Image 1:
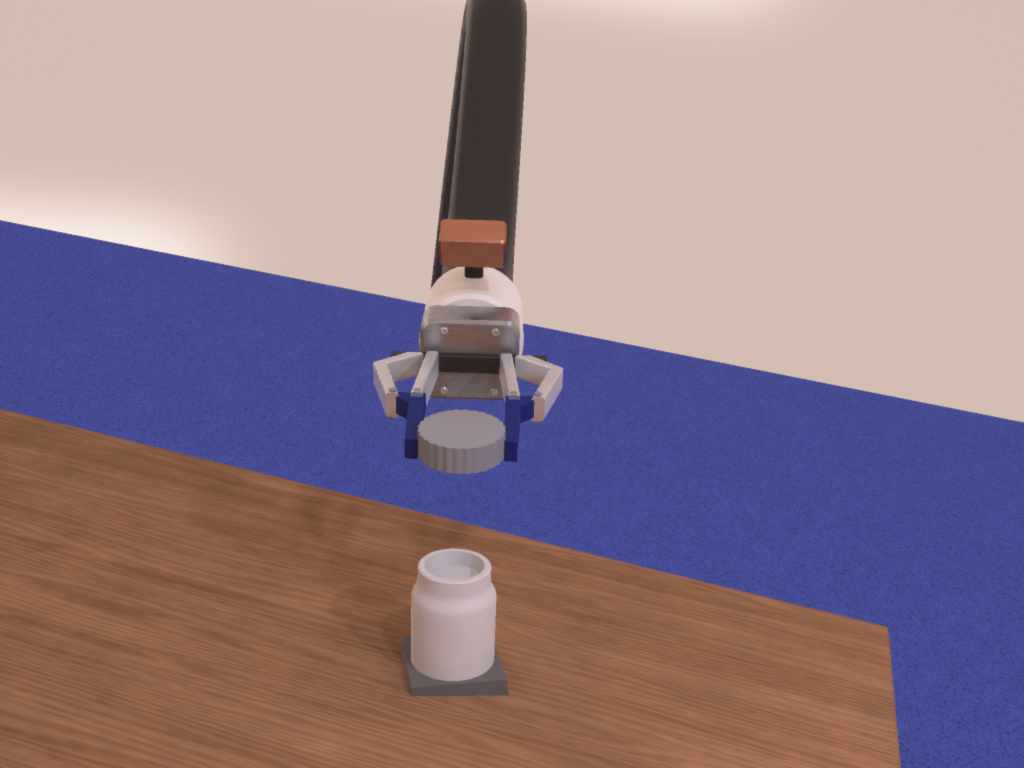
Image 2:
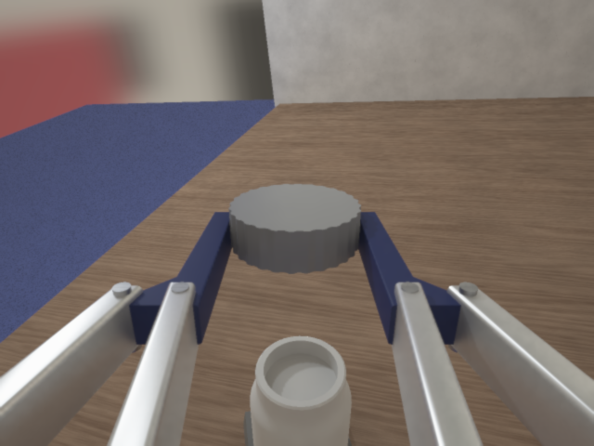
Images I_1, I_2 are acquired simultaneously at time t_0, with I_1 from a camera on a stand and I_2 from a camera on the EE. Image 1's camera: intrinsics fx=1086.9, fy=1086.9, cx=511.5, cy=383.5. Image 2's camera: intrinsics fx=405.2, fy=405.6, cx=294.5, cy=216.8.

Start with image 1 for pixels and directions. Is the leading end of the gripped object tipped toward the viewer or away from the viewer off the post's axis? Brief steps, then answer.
Leading end at [461, 453]
10 mm back along its center line: [461, 437]
If it were straight, that would be at [461, 436]
The difference has a component of 0.6 px toward the viewer
At about 0.64 px/mm, that's 0.6 / 0.64 = 0.9 mm
Its rear end leans asin(0.9 / 10) = 5° that way, so its leading end points away from the viewer
Answer: Away

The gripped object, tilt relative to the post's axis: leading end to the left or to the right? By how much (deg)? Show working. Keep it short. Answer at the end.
Leading end at [461, 453]
10 mm back along its center line: [461, 437]
If it were straight, that would be at [461, 436]
The difference has a component of 0.2 px to the left
At about 1.77 px/mm, that's 0.2 / 1.77 = 0.1 mm
Its rear end leans asin(0.1 / 10) = 1° that way, so its leading end points to the right
Answer: 1 degree right

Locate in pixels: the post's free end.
[454, 564]

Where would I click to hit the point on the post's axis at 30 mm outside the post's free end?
[455, 518]

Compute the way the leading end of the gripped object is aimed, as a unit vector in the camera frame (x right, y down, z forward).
[-0.03, 0.91, 0.41]

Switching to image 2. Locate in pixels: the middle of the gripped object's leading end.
[295, 241]

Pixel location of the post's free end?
[300, 368]

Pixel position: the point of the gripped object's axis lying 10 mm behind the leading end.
[295, 218]

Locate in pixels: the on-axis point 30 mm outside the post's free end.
[300, 320]

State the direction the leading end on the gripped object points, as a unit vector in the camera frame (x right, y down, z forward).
[0.00, 0.92, 0.39]

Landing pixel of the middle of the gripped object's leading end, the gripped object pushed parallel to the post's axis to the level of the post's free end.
[295, 368]

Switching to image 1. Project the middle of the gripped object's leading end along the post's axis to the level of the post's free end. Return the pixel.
[458, 565]

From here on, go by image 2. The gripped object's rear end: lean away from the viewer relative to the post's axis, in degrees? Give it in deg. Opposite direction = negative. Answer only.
+6
